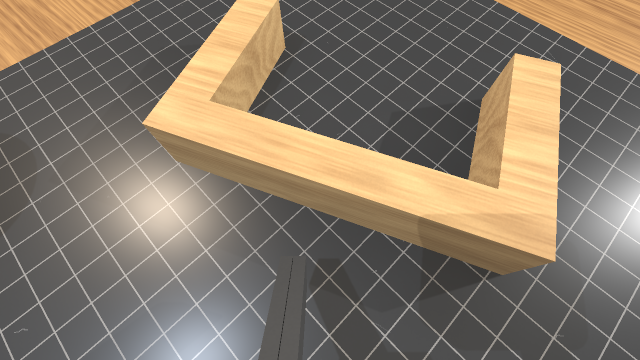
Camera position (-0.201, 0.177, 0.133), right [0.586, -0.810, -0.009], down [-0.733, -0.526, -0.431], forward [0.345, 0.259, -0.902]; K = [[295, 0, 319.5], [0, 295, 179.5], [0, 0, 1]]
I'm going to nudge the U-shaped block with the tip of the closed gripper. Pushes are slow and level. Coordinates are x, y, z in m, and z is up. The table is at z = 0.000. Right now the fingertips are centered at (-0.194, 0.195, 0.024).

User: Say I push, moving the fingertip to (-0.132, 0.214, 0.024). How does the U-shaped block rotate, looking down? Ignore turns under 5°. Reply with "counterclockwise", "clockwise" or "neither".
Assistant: neither

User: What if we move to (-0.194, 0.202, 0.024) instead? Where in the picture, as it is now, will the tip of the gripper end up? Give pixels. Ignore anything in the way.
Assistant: (278, 259)

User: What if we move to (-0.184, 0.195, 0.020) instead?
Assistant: (310, 252)
